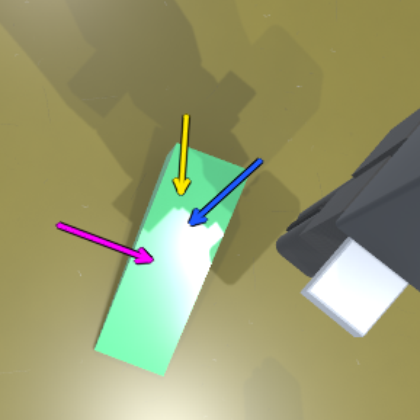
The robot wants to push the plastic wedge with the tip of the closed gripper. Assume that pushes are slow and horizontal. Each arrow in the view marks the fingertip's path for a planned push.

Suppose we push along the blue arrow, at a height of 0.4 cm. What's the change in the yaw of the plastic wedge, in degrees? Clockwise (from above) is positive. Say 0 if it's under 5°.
0
